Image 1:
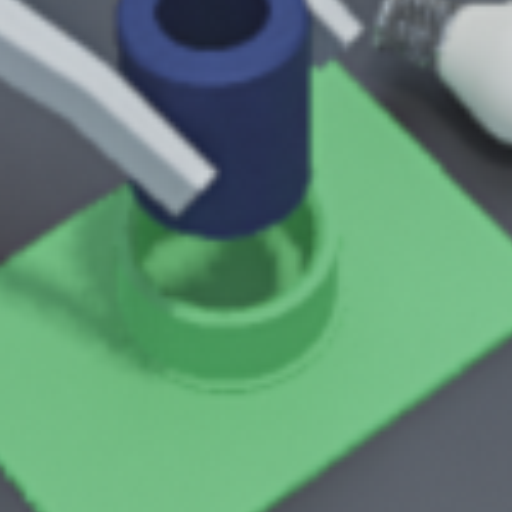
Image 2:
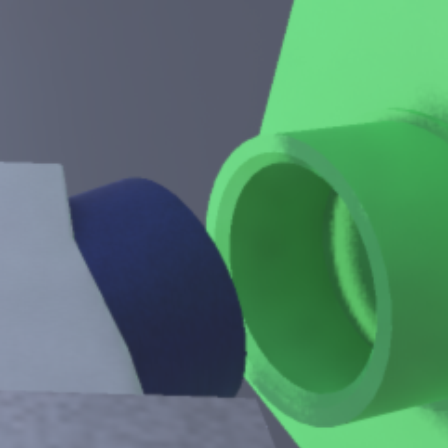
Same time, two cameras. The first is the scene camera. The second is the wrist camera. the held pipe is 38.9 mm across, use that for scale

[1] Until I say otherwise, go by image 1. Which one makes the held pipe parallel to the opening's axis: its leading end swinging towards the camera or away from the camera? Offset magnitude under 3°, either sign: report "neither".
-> away

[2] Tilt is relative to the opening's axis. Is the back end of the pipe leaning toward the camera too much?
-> No

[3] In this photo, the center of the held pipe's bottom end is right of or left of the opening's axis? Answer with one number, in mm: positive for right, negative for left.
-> -0.8

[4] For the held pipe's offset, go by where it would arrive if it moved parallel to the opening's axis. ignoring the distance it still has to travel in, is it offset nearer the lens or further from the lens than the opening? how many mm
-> nearer the lens, 0.9 mm

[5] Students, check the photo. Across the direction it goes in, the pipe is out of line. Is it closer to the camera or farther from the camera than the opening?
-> Closer
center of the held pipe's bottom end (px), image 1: [220, 171]
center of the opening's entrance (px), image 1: [226, 227]
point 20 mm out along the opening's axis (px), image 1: [224, 177]
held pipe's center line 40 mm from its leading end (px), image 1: [213, 33]
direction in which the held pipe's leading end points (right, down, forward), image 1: [0.03, 0.65, 0.76]
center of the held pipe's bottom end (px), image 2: [163, 293]
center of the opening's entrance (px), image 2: [285, 278]
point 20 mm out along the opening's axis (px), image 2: [184, 296]
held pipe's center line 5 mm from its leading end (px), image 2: [138, 303]
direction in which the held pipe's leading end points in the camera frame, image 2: [0.87, -0.24, 0.42]
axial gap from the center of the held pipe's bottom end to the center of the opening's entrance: 23.9 mm
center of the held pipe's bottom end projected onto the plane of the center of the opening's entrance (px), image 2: [286, 271]
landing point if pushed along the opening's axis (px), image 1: [222, 231]
